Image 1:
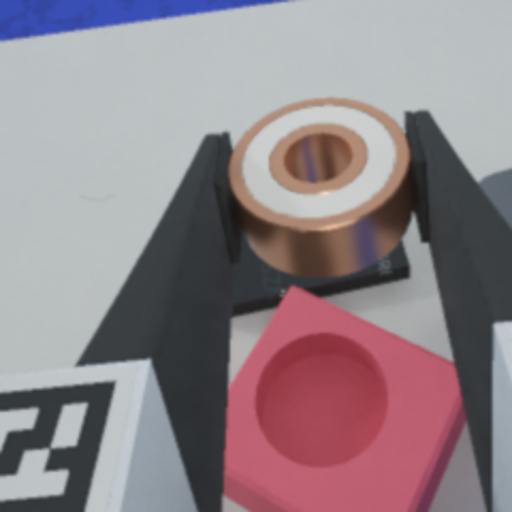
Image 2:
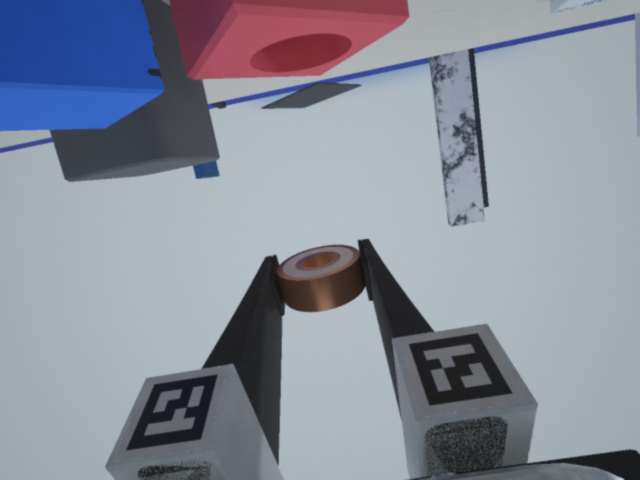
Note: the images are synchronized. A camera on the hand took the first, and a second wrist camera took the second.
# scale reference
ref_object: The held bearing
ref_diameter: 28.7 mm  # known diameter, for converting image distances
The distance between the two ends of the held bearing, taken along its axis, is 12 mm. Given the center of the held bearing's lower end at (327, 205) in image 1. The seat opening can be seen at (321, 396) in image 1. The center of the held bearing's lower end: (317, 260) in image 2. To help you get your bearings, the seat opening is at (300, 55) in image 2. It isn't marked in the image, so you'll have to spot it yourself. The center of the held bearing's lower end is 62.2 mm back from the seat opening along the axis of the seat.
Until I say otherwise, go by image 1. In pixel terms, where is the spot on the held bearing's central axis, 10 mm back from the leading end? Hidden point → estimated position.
(319, 164)
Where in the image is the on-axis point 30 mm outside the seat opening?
(308, 337)
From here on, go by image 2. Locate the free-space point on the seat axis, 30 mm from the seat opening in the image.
(319, 161)
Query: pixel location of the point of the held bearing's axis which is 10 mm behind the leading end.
(324, 286)
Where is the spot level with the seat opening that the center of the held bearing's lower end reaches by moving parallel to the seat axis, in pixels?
(281, 67)
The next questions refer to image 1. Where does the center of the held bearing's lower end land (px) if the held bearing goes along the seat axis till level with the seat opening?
(348, 358)
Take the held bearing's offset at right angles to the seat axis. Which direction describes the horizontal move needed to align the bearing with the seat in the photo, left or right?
Left
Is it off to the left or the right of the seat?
right
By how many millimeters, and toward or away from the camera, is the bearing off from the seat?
7 mm away from the camera.
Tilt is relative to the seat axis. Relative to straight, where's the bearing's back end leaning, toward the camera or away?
It's leaning away from the camera.
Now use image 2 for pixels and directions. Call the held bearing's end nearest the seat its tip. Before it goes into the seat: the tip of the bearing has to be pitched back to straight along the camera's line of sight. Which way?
Away from the lens
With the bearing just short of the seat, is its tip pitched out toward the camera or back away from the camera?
Out toward the camera
